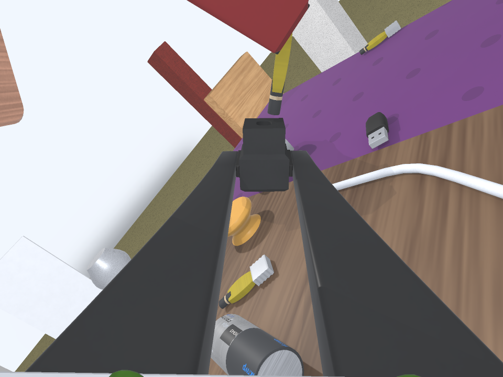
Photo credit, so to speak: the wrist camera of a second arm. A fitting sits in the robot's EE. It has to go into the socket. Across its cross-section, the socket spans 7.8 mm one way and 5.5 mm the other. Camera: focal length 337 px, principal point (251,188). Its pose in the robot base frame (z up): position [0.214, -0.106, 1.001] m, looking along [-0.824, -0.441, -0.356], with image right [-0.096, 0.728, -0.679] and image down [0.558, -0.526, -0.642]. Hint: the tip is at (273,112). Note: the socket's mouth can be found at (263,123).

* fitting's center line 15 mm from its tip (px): (280,70)
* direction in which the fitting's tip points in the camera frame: [-0.12, 0.89, 0.44]
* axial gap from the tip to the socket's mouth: 3 mm
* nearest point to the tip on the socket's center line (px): (263,114)
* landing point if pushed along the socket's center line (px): (273,121)
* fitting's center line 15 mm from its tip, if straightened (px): (273,70)
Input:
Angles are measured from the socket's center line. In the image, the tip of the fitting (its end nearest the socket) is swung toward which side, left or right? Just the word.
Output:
left
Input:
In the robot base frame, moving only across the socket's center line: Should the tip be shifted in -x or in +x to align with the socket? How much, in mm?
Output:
+x, 2 mm
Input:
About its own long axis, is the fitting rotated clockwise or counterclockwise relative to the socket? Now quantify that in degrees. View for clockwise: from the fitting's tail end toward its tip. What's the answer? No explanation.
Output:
clockwise, 2.7°
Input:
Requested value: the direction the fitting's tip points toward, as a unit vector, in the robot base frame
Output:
[0.14, -0.75, -0.64]
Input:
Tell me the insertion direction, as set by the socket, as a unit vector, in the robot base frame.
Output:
[0.18, -0.64, -0.74]
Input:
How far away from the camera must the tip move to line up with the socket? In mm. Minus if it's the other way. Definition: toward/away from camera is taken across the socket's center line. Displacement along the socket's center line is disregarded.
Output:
-2
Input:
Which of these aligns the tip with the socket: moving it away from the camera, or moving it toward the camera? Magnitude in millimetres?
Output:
toward, 2 mm
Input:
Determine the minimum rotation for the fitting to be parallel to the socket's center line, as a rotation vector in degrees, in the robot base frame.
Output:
[8, -1, 3]
